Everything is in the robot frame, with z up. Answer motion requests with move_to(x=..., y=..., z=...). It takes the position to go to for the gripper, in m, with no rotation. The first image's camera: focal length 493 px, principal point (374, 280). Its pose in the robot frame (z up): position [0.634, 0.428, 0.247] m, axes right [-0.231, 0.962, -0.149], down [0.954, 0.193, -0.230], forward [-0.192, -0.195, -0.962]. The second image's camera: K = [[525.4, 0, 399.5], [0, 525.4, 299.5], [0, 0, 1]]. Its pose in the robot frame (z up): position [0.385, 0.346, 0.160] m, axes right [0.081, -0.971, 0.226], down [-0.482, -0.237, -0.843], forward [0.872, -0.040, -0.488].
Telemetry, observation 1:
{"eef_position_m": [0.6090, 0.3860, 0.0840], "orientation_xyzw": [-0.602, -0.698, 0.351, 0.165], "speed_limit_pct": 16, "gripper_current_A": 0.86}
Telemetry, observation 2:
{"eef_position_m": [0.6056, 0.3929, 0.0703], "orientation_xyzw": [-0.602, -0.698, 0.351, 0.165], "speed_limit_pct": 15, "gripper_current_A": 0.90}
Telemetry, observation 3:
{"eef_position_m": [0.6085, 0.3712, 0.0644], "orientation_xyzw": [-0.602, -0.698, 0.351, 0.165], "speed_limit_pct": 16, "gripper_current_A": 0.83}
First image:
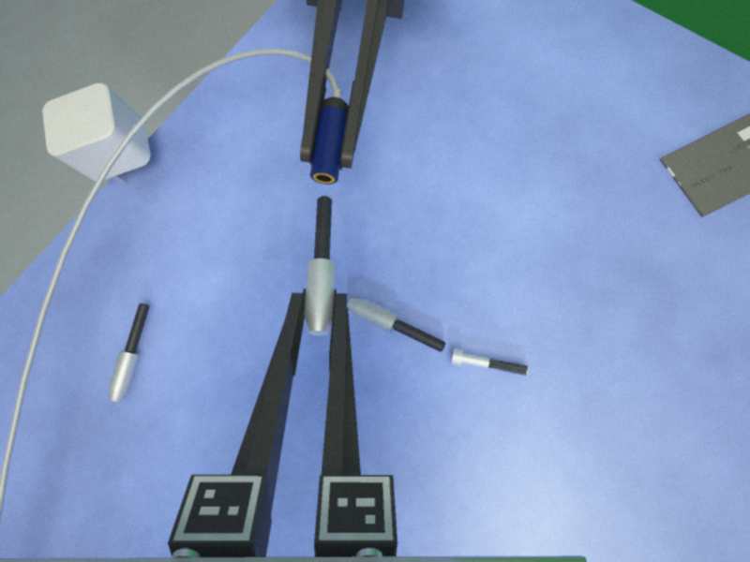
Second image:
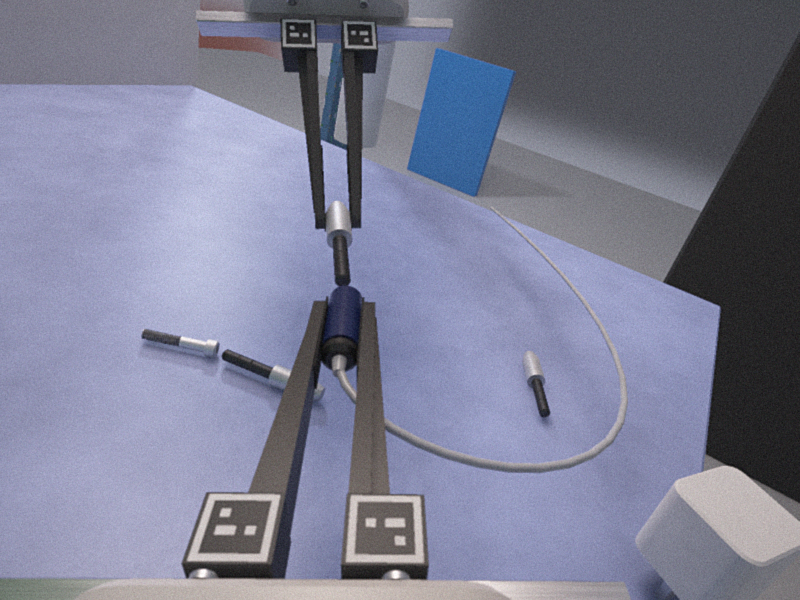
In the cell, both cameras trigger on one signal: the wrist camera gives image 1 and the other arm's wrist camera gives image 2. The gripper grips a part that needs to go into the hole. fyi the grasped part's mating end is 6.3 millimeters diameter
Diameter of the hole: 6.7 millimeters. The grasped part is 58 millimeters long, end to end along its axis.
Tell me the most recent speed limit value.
16%
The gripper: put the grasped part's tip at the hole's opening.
move_to(x=0.5992, y=0.3680, z=0.0629)
